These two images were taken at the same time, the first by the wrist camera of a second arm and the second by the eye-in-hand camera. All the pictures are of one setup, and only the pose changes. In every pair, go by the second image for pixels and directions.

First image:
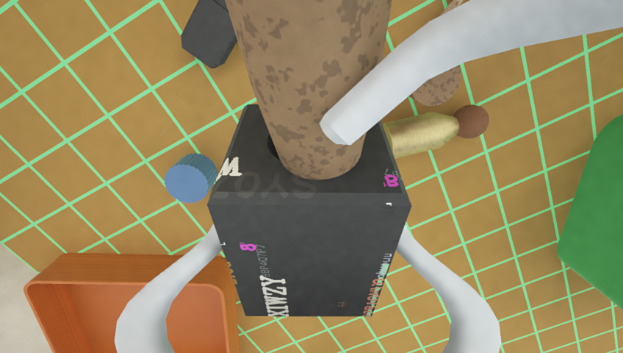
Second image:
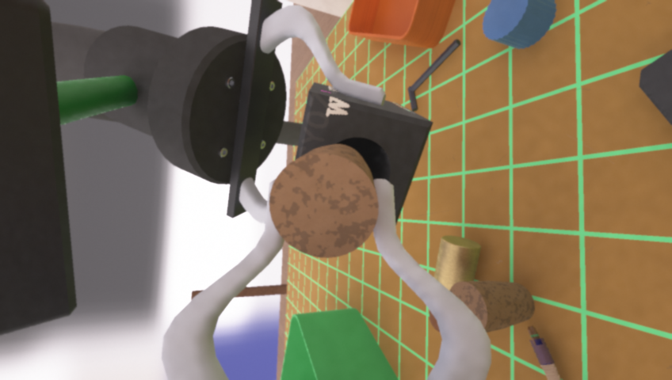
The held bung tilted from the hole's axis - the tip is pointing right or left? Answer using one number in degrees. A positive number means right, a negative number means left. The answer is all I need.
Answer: 6
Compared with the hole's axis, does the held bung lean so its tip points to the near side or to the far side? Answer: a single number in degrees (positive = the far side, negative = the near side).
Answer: 8
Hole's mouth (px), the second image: (356, 171)

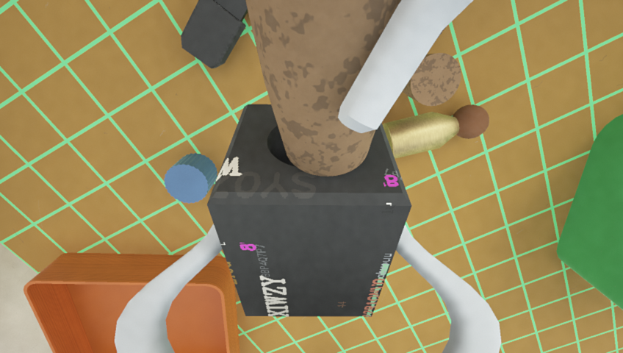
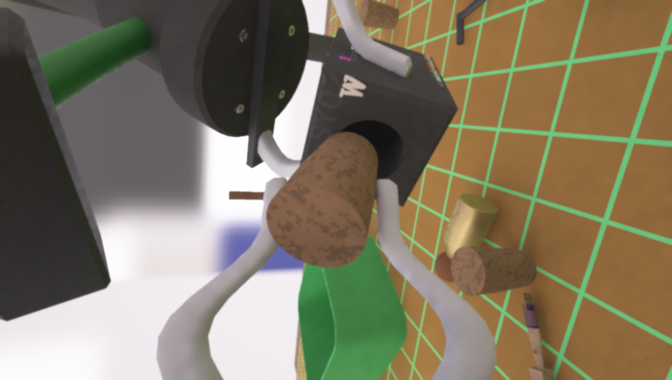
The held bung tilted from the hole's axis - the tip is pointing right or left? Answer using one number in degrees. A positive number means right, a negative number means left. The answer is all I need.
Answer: 9
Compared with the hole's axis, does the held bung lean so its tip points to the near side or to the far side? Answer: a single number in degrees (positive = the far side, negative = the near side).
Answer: 5
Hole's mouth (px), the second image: (368, 153)

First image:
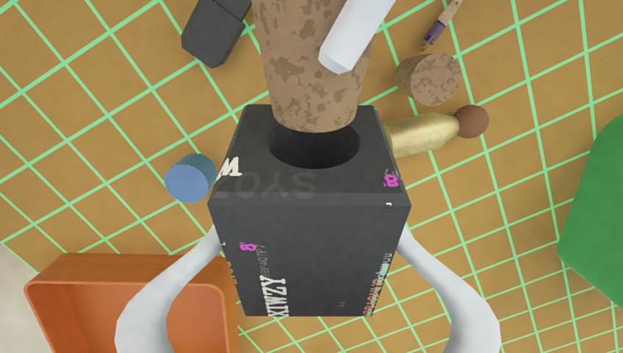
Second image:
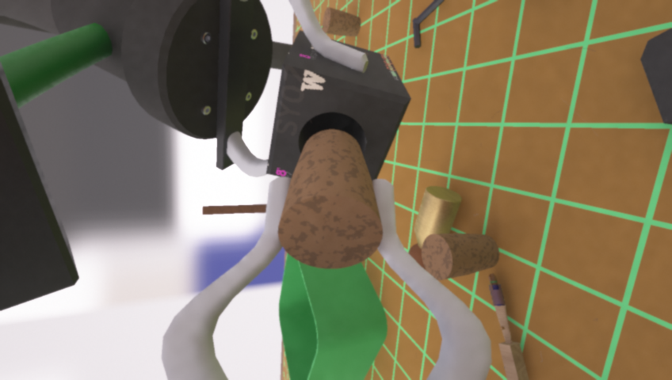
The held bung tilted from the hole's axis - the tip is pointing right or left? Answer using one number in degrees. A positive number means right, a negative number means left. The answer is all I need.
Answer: 0
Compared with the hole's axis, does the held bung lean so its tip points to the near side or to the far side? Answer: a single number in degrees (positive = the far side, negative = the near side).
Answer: 0
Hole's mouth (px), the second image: (332, 144)
